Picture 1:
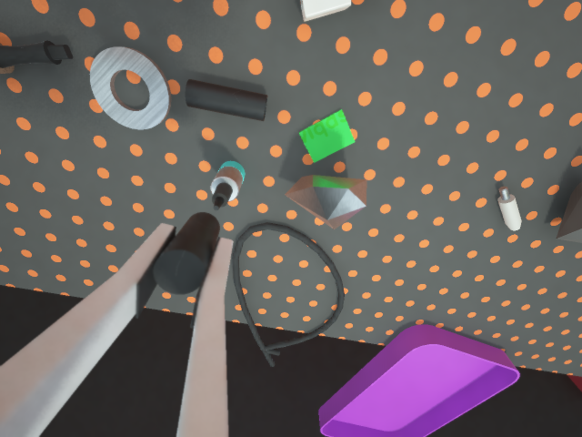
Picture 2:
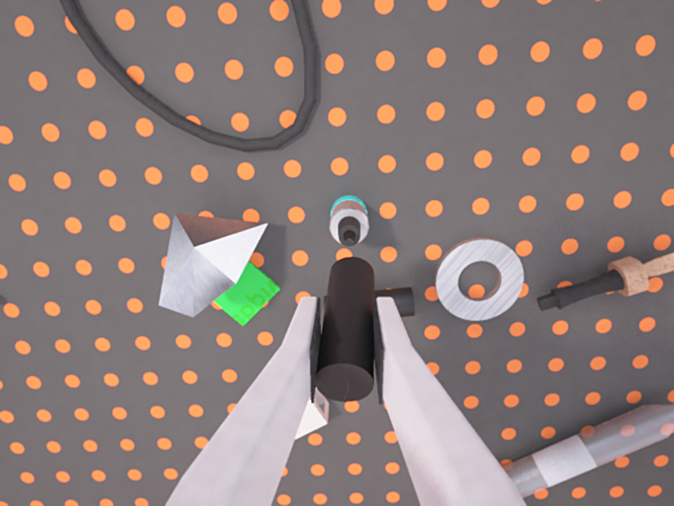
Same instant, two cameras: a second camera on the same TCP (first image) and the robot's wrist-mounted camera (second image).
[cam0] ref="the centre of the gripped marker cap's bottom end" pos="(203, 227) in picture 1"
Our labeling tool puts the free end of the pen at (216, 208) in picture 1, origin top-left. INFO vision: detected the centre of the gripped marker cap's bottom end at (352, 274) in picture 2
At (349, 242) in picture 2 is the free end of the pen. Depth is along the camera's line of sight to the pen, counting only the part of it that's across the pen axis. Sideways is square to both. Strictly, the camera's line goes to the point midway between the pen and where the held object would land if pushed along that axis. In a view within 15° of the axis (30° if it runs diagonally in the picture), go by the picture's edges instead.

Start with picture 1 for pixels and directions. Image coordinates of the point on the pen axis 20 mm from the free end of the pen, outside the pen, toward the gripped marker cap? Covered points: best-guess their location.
(207, 227)
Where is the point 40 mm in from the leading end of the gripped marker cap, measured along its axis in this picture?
(184, 262)
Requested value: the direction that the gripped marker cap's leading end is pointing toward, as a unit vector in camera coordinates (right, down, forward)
[-0.15, -0.27, 0.95]
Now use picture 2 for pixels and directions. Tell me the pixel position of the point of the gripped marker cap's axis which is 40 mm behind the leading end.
(345, 361)
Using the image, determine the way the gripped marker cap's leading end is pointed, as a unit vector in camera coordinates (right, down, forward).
[0.07, -0.57, 0.82]
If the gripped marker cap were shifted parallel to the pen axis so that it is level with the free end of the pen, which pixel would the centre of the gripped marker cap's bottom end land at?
(351, 251)
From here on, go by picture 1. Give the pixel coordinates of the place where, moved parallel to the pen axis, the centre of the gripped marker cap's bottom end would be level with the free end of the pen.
(215, 202)
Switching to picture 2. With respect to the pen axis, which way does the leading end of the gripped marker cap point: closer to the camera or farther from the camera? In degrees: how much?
closer, 17°
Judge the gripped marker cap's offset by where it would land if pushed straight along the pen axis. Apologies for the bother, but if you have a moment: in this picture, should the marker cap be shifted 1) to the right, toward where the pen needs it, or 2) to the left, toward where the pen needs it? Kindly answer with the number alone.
2
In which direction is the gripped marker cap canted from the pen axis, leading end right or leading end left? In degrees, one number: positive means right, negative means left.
3
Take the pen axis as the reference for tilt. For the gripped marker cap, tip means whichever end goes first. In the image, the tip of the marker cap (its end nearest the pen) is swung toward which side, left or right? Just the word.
right
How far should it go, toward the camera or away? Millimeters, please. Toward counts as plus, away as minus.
+3.9 mm
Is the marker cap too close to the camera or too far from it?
Too far
